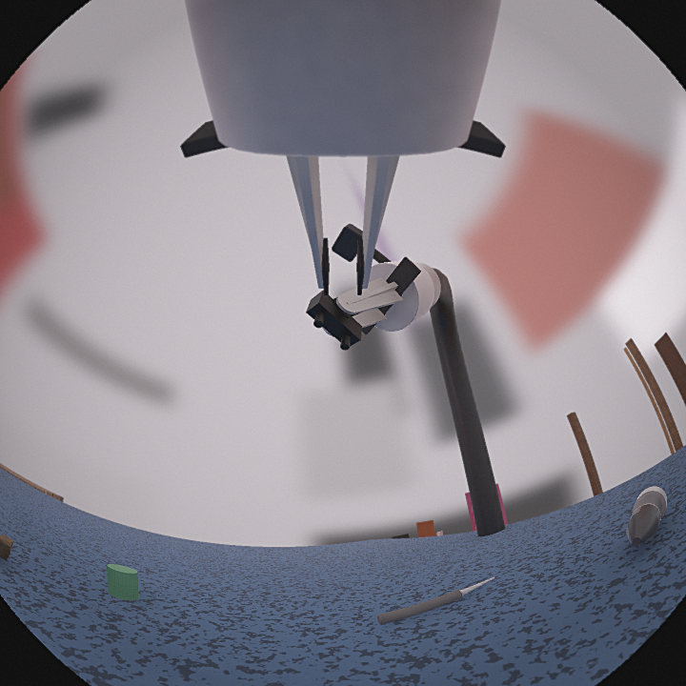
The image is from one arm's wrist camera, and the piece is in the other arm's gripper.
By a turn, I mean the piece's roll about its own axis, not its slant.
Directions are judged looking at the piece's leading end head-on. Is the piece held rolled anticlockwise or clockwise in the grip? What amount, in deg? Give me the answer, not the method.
clockwise, 18 degrees
